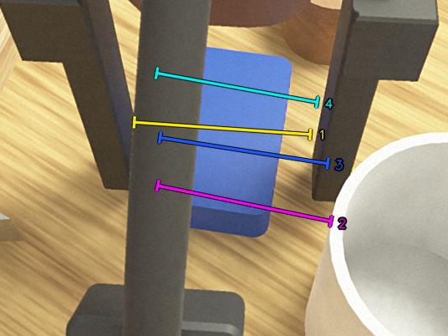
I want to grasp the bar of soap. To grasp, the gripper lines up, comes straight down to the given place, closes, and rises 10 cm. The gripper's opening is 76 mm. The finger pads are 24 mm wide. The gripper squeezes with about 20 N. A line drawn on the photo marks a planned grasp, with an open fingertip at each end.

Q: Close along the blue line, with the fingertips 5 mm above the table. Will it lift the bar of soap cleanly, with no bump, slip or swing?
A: Yes.
